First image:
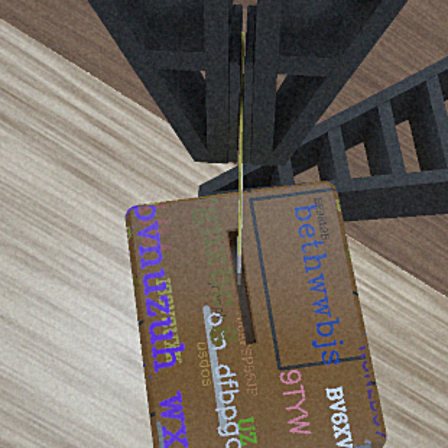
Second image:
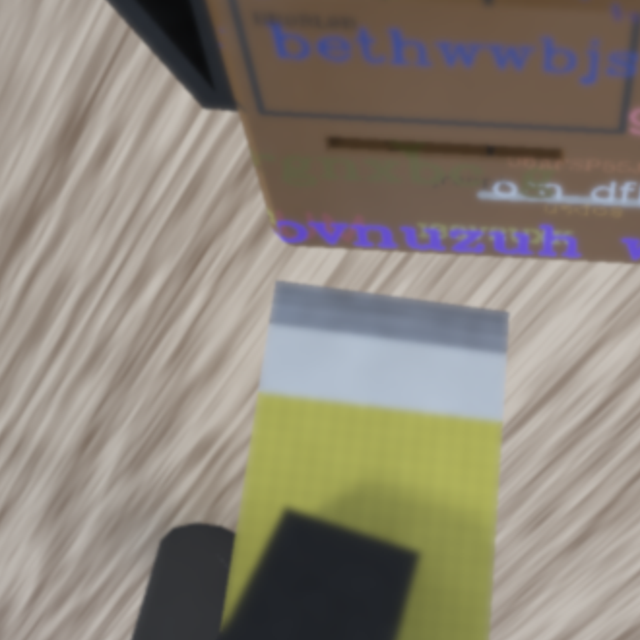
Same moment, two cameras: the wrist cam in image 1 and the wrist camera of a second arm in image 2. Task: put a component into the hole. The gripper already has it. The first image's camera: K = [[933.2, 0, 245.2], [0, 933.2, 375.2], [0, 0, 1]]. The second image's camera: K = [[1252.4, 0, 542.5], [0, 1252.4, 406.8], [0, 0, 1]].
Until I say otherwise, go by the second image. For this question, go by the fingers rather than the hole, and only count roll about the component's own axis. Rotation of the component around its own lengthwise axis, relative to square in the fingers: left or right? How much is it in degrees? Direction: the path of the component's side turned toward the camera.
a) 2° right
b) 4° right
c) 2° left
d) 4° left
c
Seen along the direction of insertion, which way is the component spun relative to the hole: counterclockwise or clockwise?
It's spun clockwise.
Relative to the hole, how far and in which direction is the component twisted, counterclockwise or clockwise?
It's twisted 9° clockwise.
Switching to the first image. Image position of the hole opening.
[241, 285]
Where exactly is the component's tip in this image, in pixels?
[240, 225]
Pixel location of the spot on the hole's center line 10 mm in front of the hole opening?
[242, 259]
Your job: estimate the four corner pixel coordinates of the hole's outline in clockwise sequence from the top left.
[227, 231], [237, 229], [256, 342], [245, 343]
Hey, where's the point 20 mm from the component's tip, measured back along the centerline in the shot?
[241, 154]
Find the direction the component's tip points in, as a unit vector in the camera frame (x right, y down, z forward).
[-0.01, 0.31, 0.95]
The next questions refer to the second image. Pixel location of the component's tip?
[394, 298]
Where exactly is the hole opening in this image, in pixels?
[445, 150]
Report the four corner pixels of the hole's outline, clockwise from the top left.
[328, 138], [561, 150], [560, 162], [330, 150]
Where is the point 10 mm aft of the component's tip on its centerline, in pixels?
[382, 407]
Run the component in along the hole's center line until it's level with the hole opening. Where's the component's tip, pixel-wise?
[410, 148]
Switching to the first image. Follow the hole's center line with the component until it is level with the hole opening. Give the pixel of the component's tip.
[239, 268]
